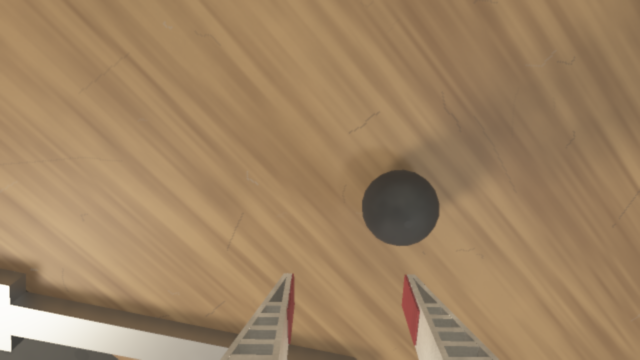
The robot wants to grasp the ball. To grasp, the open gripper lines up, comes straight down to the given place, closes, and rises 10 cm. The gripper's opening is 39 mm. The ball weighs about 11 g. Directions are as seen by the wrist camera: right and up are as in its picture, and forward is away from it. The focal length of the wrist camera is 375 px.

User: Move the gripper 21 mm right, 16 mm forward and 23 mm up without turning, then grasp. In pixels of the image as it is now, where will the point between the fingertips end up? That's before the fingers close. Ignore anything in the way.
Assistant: [399, 220]

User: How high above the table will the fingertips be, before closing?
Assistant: 29 mm

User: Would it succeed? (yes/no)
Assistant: no

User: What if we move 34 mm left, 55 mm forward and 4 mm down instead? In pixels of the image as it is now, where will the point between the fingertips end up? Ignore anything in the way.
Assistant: [273, 266]

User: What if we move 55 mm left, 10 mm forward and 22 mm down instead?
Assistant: [204, 340]

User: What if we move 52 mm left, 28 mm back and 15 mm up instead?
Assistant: [174, 264]

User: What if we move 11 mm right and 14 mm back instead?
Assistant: [384, 302]

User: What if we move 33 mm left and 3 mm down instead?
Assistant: [257, 297]

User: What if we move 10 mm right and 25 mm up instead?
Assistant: [375, 219]
